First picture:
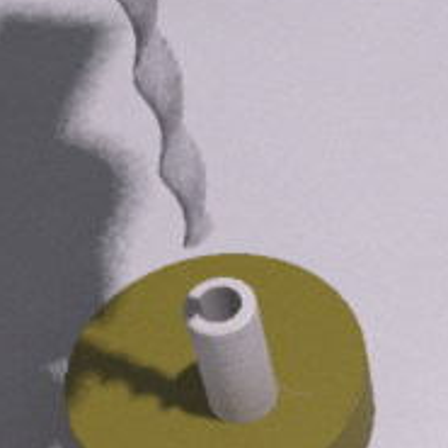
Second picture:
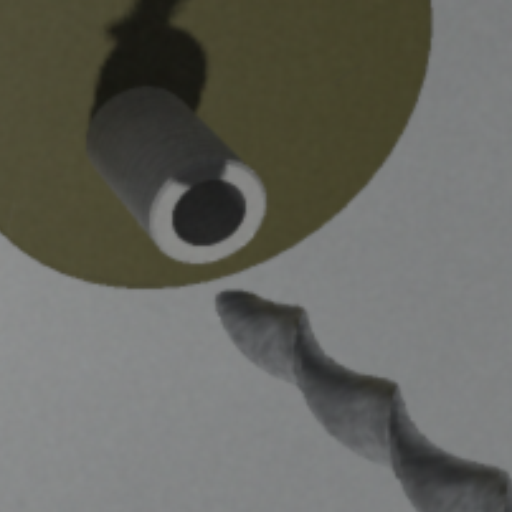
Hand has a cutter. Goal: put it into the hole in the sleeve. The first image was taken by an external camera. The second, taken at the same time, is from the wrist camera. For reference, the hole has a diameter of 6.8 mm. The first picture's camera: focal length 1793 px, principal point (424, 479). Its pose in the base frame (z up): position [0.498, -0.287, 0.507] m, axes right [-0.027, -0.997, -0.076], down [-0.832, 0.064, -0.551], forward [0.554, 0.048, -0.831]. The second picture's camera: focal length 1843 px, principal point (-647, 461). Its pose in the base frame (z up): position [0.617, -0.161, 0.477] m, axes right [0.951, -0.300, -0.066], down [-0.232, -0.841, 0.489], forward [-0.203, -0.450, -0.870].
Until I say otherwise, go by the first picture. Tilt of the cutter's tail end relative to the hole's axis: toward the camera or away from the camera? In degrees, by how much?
away, 4.9 deg
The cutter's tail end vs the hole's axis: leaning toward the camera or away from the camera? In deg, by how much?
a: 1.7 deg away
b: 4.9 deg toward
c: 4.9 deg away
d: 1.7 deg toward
c
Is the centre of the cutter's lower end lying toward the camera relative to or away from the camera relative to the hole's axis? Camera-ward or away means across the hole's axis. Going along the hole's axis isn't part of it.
toward
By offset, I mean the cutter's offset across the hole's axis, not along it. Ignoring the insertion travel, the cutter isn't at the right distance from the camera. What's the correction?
Move it farther from the camera.
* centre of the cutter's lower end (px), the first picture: (199, 234)
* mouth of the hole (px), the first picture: (218, 304)
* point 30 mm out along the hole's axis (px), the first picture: (179, 159)
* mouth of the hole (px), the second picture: (208, 213)
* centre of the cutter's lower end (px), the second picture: (244, 306)
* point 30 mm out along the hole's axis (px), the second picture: (332, 349)
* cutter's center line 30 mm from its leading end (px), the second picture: (424, 461)
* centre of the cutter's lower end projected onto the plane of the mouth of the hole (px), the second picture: (176, 226)
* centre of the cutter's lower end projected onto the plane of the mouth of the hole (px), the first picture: (222, 320)
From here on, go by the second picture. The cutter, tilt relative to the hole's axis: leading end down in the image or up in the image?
down
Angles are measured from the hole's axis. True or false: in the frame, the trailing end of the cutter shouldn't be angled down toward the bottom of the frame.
False
